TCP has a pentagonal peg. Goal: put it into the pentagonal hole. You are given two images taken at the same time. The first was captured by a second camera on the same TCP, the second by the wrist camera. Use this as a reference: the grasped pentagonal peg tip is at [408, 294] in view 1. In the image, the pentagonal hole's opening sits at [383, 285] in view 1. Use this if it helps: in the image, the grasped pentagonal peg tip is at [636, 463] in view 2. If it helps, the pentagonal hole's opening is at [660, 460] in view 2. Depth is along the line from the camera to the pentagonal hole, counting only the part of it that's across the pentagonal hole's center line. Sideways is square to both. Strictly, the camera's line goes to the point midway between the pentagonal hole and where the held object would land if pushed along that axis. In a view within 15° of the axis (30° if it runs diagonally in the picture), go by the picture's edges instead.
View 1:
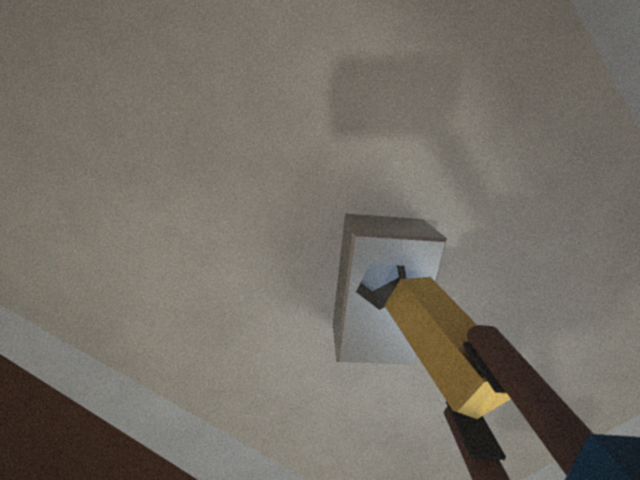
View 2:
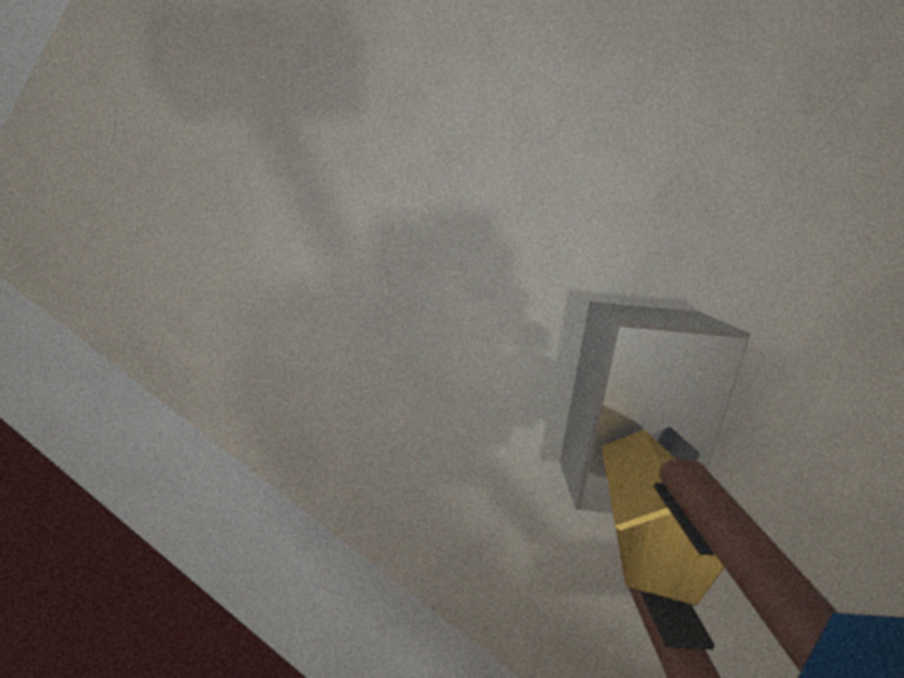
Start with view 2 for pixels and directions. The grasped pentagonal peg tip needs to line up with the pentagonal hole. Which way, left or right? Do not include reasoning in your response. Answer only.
Right

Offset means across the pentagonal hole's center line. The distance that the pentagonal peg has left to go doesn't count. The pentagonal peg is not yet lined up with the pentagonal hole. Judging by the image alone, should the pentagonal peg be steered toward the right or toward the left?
Toward the right

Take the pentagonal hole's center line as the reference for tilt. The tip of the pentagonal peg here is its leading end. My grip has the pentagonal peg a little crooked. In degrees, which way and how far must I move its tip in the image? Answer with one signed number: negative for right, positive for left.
5°

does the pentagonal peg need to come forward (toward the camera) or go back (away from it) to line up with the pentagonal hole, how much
back, 11 mm

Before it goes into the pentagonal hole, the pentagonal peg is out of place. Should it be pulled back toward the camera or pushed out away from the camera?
Pushed out

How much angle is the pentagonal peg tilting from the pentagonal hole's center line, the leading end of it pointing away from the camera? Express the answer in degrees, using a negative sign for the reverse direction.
15

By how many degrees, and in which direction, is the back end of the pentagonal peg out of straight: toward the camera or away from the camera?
15°, toward the camera
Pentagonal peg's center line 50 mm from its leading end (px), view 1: [462, 361]
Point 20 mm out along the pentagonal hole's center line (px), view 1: [391, 303]
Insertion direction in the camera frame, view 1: [-0.04, -0.36, 0.93]
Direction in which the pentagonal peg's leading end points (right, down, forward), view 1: [-0.27, -0.49, 0.83]
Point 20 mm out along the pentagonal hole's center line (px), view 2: [680, 487]
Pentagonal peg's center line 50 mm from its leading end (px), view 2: [658, 524]
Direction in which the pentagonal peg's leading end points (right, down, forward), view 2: [0.27, -0.14, 0.95]
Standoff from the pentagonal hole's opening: 7 mm
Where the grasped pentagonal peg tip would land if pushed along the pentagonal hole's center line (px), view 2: [631, 454]
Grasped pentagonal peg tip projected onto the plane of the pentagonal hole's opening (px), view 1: [405, 289]

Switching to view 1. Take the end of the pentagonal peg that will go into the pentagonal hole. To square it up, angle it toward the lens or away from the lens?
Away from the lens

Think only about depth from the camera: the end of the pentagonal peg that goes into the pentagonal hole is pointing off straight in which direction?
Toward the camera
